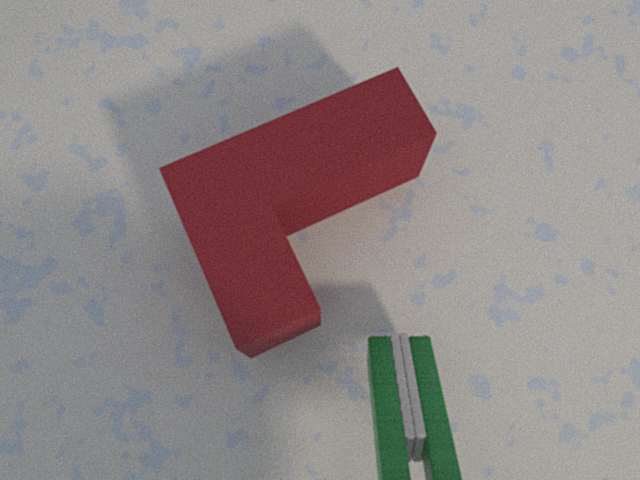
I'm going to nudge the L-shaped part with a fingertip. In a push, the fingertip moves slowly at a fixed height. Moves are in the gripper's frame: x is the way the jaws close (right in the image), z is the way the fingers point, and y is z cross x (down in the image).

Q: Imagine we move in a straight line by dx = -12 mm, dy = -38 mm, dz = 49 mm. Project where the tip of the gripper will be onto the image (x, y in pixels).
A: [348, 141]

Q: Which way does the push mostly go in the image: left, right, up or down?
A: up

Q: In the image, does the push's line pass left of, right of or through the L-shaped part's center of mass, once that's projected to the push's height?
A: Right of it

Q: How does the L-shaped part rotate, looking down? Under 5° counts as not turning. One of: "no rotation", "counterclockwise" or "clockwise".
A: counterclockwise
